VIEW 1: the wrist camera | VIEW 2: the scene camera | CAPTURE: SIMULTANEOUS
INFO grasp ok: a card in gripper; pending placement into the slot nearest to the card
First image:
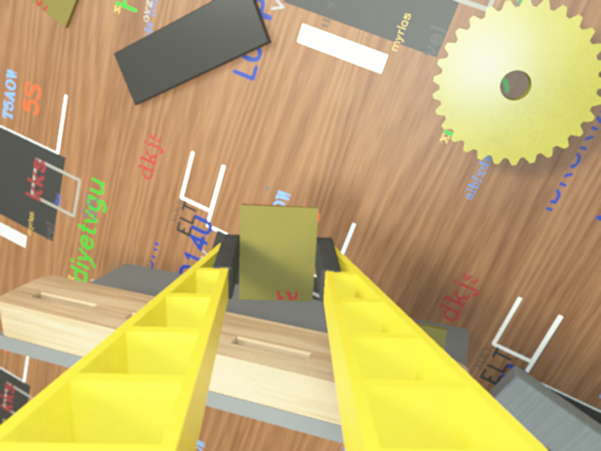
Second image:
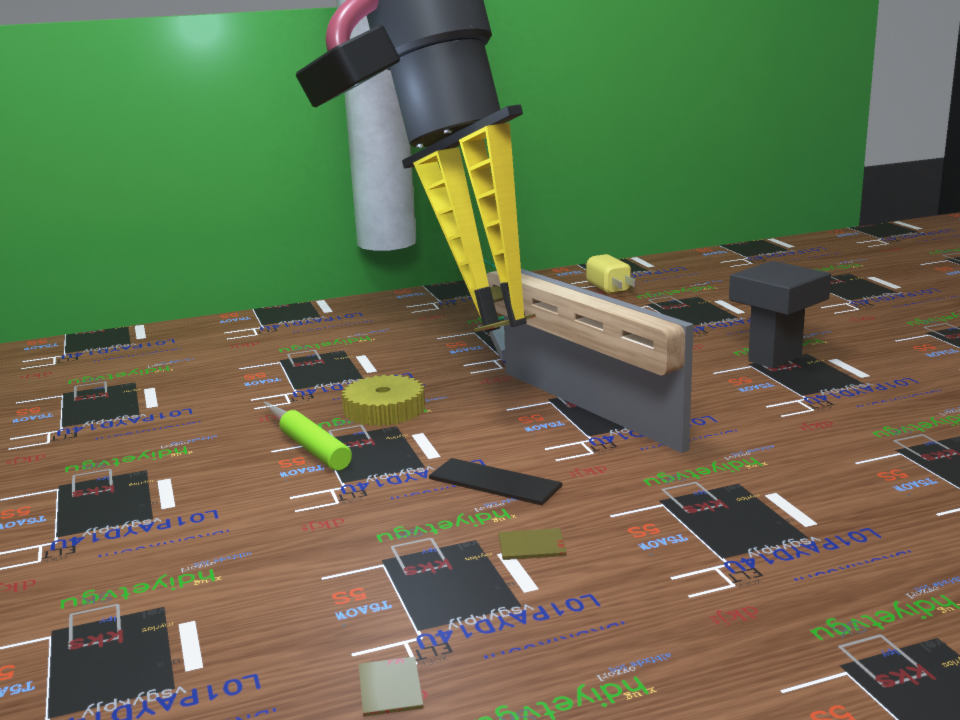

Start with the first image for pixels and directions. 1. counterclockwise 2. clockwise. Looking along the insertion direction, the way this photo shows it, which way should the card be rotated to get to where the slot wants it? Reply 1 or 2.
2
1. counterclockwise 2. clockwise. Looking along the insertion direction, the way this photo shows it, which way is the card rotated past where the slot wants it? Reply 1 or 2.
1
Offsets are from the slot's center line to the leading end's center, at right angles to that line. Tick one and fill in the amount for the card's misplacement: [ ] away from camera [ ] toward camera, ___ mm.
Away from camera, 3.8 mm
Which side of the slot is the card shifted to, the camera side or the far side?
The far side, 3.8 mm.
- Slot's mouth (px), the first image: [270, 348]
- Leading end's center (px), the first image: [275, 299]
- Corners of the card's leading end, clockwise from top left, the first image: [239, 296], [312, 299], [312, 302], [238, 299]
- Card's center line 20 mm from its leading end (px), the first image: [278, 242]
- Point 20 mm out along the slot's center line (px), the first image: [272, 293]
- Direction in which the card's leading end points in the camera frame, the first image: [-0.05, 0.95, 0.31]
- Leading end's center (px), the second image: [525, 317]
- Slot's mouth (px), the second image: [544, 306]
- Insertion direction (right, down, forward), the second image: [0.81, -0.24, 0.54]
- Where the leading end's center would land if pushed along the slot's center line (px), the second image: [544, 312]
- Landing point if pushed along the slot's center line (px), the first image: [274, 342]
